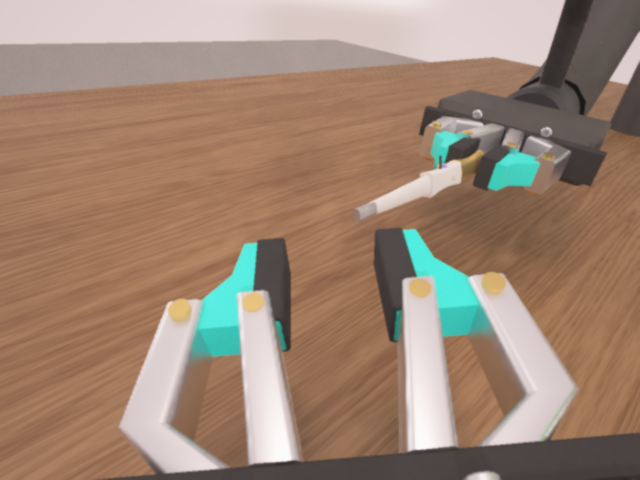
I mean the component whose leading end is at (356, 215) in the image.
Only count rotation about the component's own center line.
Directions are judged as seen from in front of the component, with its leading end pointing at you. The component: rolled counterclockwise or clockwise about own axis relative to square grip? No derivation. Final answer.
Counterclockwise
